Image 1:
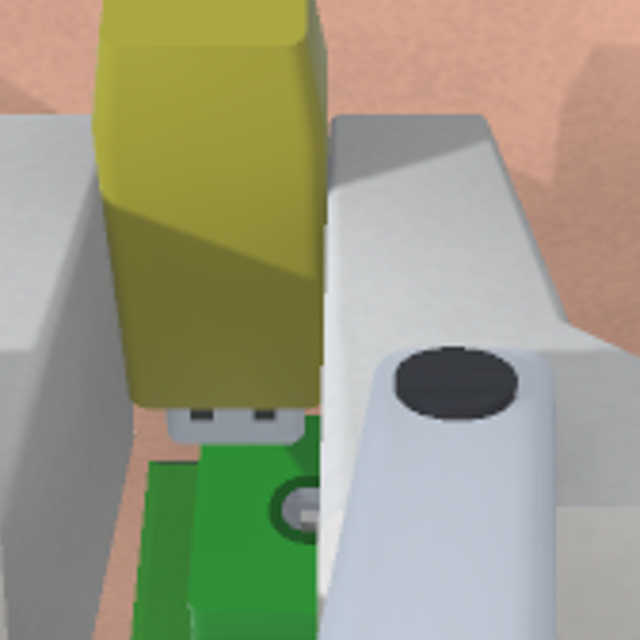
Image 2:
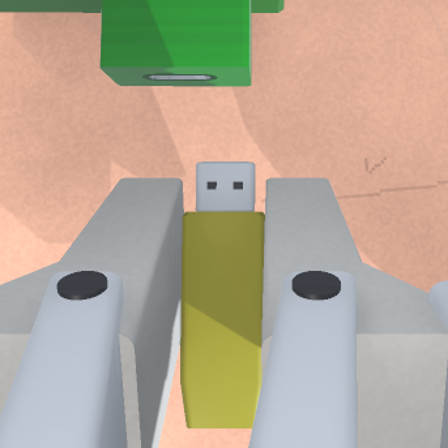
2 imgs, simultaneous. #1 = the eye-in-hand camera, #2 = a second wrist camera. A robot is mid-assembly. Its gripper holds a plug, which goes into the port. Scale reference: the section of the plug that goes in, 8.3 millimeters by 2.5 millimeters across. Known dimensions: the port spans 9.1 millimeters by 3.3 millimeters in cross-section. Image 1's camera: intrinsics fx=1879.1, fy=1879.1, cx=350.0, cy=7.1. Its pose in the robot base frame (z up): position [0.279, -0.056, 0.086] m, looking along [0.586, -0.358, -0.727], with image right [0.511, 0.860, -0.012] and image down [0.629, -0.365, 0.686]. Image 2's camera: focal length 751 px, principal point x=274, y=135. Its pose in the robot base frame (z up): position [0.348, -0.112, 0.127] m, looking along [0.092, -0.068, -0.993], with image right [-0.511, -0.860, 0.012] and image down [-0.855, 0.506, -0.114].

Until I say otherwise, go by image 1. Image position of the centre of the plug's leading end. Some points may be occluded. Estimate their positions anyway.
x=236, y=429
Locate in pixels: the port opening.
x=351, y=509
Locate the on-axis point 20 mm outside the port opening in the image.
x=351, y=323
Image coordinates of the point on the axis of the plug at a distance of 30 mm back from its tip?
x=211, y=79
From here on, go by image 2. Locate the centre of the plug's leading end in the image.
x=225, y=162
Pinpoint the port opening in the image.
x=180, y=77
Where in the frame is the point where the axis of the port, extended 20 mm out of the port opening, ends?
x=178, y=214
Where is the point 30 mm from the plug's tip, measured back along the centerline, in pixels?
x=224, y=381
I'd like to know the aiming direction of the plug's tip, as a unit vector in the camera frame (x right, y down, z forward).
[0.00, -0.99, 0.11]
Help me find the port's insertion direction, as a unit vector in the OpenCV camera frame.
[0.00, -0.99, 0.11]
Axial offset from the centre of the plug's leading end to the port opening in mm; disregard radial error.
13 mm
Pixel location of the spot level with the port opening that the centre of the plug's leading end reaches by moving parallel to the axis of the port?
x=226, y=74
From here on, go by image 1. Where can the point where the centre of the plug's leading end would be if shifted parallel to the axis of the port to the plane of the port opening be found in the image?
x=244, y=541
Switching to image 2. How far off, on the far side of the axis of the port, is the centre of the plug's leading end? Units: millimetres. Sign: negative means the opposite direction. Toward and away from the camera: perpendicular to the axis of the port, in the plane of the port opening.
-3
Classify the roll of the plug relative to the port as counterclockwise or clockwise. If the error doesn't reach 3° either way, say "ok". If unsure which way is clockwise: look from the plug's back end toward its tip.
ok
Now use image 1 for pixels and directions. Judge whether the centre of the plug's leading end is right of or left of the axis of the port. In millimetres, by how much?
left, 7 mm
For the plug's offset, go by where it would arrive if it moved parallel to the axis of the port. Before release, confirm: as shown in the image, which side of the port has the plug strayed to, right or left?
Left
